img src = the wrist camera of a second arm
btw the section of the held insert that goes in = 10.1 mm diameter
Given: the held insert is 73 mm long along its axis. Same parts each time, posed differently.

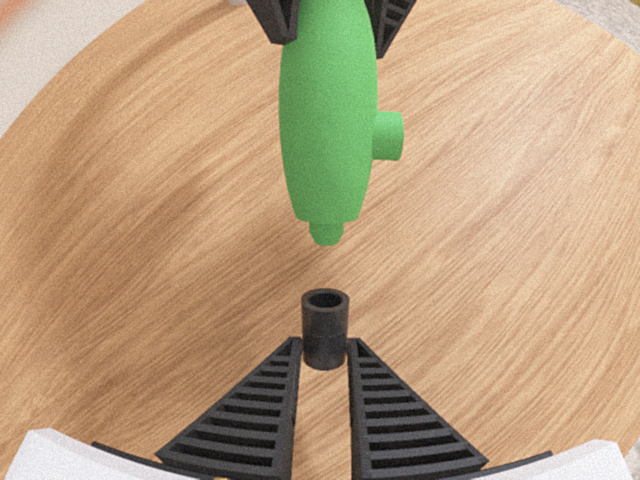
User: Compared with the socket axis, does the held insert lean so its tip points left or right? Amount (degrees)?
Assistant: 0 degrees
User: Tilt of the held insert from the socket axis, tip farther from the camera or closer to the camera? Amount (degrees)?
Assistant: 0 degrees

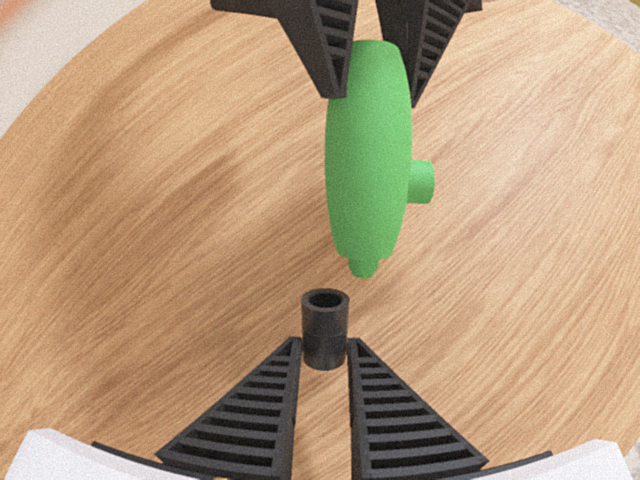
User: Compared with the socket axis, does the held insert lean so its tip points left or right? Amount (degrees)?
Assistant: 0 degrees
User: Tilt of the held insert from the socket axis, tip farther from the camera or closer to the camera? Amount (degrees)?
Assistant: 3 degrees closer

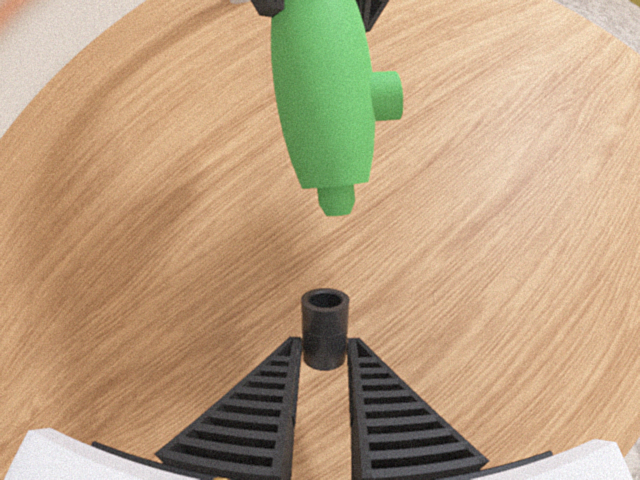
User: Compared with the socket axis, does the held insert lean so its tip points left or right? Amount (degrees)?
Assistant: 7 degrees right
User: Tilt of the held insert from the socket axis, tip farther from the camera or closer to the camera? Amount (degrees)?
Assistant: 6 degrees closer

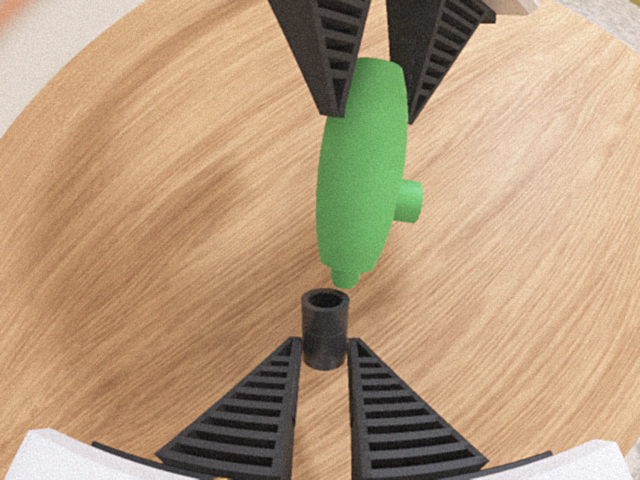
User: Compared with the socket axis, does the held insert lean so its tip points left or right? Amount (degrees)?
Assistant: 6 degrees left
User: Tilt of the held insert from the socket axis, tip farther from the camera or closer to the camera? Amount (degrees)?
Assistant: 4 degrees closer

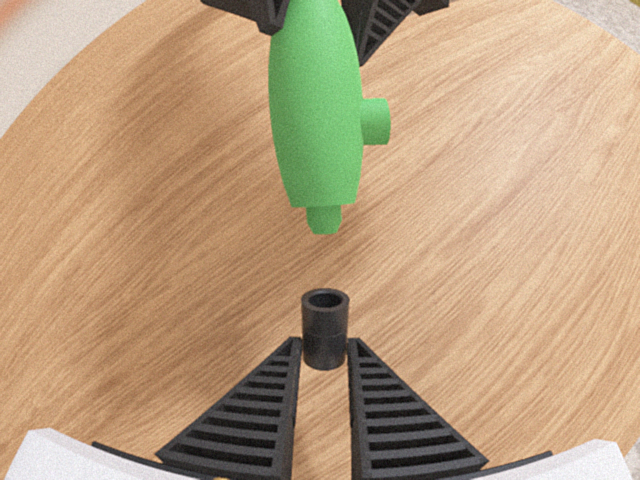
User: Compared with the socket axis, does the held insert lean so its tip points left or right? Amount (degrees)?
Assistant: 5 degrees right
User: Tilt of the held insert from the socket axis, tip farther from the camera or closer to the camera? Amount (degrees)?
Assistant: 9 degrees closer

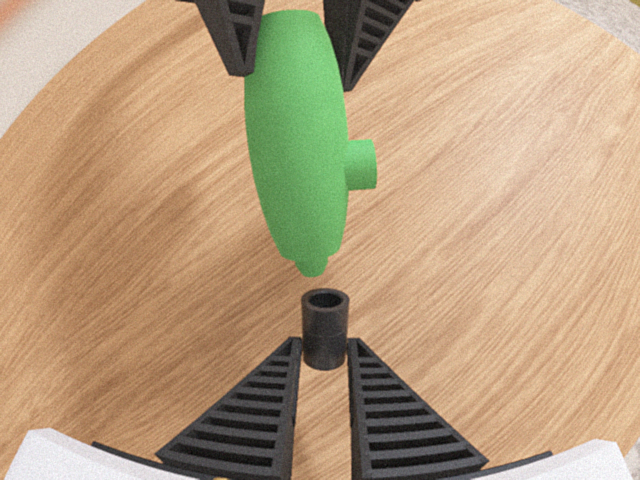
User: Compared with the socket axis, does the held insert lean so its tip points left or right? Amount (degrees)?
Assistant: 6 degrees right
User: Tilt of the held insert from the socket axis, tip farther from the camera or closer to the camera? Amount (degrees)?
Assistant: 4 degrees farther

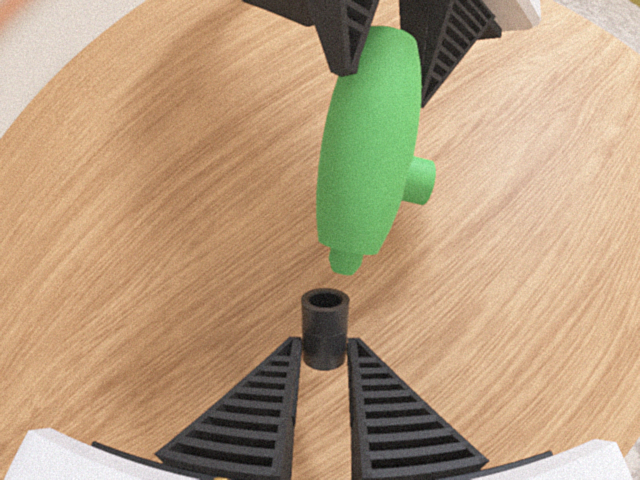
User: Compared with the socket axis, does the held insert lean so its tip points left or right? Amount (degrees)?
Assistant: 10 degrees left
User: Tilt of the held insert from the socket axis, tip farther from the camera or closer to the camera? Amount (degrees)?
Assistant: 8 degrees closer

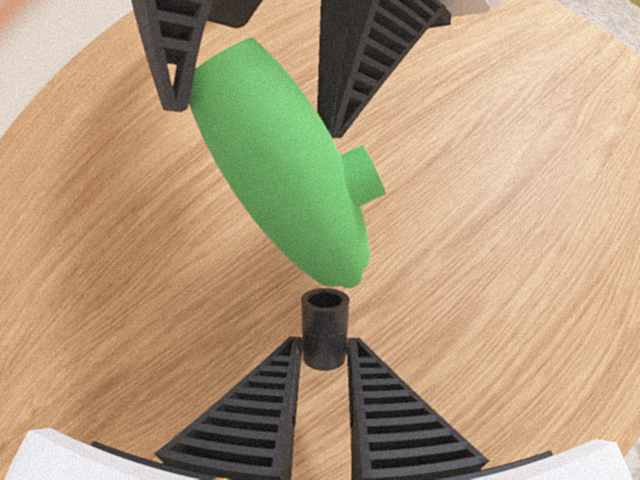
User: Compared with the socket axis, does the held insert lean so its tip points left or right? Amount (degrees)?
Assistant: 25 degrees right
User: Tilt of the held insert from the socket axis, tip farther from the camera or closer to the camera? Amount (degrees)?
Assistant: 21 degrees farther
